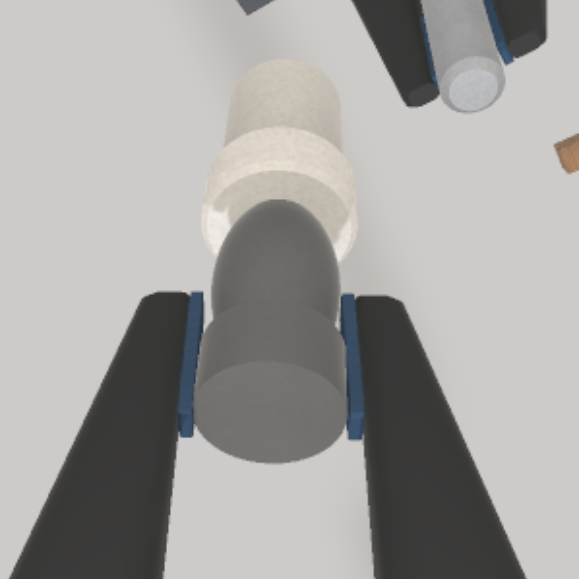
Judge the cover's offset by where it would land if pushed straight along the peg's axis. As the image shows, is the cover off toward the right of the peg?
No

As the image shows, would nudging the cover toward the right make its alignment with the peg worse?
No

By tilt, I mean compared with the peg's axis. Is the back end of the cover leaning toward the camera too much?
Yes

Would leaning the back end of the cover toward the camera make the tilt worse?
Yes

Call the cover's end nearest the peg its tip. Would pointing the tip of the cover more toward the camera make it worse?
No
